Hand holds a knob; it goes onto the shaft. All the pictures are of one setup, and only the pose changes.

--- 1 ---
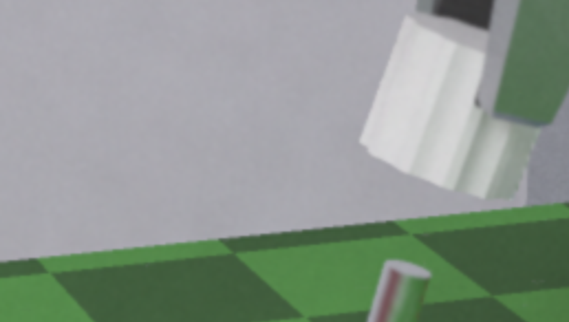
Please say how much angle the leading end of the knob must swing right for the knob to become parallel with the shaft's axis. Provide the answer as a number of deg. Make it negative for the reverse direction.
4
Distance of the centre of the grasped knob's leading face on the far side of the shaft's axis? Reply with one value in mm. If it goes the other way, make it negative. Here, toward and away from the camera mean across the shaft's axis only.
0
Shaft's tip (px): (408, 268)
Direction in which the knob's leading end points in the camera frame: [-0.31, 0.93, 0.21]

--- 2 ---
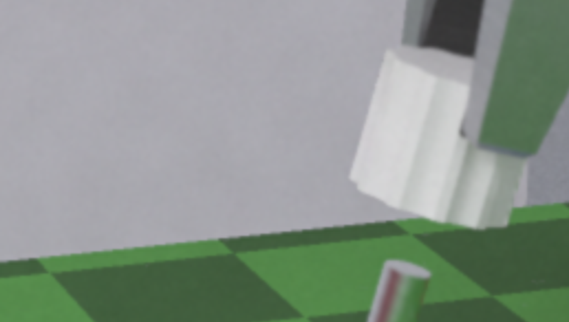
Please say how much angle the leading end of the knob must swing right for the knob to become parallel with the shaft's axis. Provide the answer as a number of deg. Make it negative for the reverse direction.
0
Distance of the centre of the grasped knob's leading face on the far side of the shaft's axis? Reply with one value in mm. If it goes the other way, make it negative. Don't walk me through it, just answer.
0
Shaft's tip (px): (408, 268)
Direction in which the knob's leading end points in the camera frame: [-0.25, 0.94, 0.22]

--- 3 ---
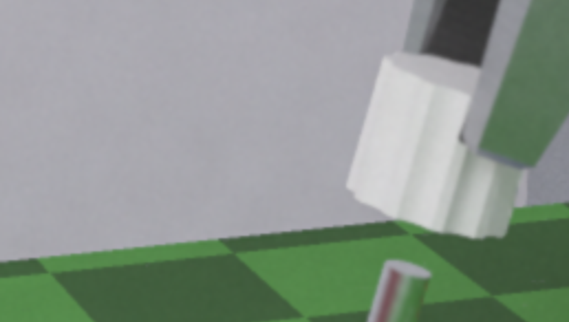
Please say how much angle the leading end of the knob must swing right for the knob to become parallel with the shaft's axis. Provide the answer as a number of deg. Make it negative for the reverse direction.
0
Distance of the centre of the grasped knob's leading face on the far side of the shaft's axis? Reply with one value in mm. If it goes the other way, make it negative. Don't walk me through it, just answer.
-4
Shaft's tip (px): (408, 268)
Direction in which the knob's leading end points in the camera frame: [-0.25, 0.94, 0.22]

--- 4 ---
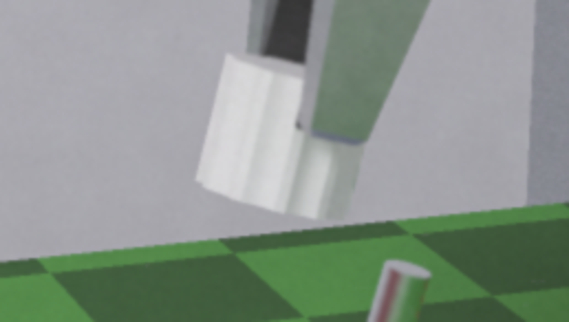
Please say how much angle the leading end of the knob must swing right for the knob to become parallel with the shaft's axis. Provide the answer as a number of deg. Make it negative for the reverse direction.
-2
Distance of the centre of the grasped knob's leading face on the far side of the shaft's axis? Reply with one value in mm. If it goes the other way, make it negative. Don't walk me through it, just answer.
10
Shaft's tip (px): (408, 268)
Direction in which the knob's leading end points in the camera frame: [-0.23, 0.96, 0.13]

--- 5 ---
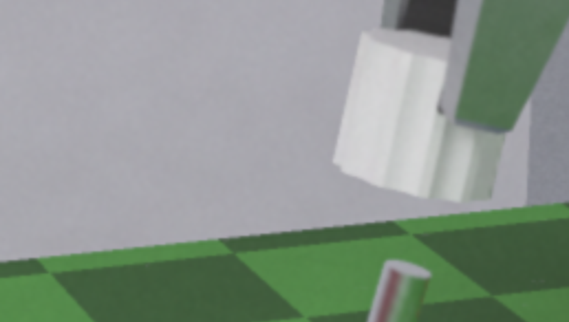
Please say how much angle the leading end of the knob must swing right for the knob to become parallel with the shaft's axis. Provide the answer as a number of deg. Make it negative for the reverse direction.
-3
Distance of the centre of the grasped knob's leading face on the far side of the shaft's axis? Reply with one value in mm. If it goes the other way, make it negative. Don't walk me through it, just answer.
3
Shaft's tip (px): (408, 268)
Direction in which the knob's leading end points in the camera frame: [-0.19, 0.96, 0.20]

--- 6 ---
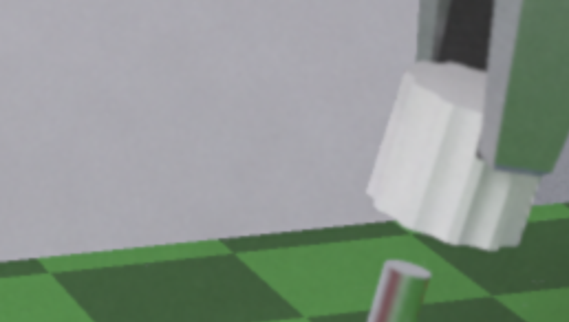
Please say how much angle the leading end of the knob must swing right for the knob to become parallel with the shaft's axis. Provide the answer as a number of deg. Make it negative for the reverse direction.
2
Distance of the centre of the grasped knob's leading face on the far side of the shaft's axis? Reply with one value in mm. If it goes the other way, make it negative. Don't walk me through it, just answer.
7
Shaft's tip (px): (408, 268)
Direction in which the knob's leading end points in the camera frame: [-0.26, 0.91, 0.31]

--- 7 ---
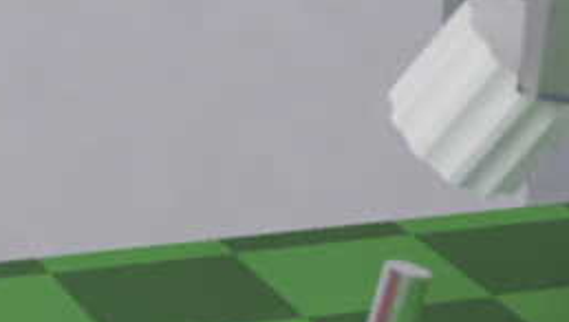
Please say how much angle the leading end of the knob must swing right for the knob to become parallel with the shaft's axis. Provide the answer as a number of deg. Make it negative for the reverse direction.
21
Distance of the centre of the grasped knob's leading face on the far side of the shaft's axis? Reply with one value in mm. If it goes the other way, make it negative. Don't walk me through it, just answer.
7
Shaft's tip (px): (408, 268)
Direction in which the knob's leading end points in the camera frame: [-0.50, 0.67, 0.54]
